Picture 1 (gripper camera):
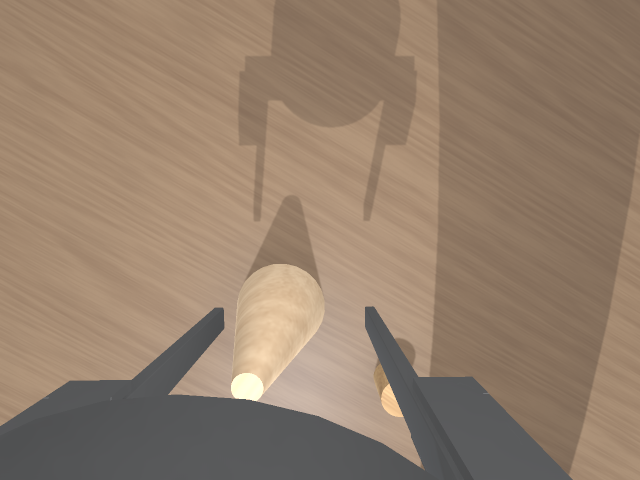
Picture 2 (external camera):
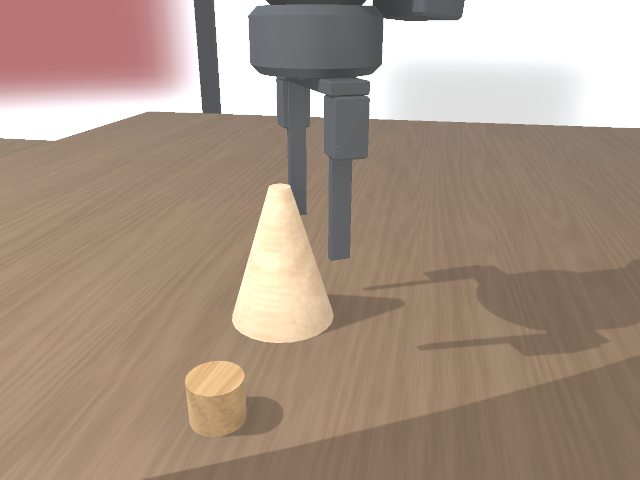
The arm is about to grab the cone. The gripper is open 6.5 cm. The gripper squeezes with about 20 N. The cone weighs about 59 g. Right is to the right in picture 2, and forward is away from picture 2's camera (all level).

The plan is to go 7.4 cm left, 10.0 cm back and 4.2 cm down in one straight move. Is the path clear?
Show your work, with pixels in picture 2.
Path of the gripper's tip: (316, 234) to (134, 417)
Height above the table: 5.6 cm to 1.5 cm
After 0.9 cm, a finger hits the cone at (282, 223).
Answer: No
